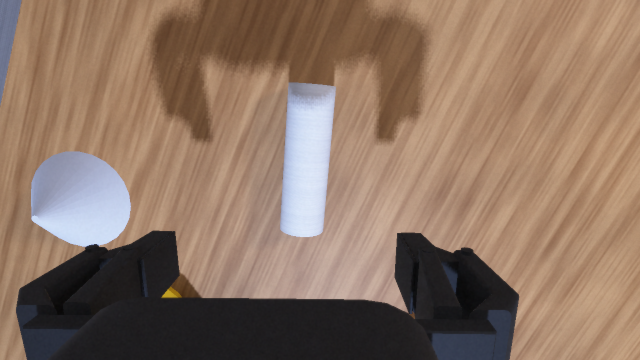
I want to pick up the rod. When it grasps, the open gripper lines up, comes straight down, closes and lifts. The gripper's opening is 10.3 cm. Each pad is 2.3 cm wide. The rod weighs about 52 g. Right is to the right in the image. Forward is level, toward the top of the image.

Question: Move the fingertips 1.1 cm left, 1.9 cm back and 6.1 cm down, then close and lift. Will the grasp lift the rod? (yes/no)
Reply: no
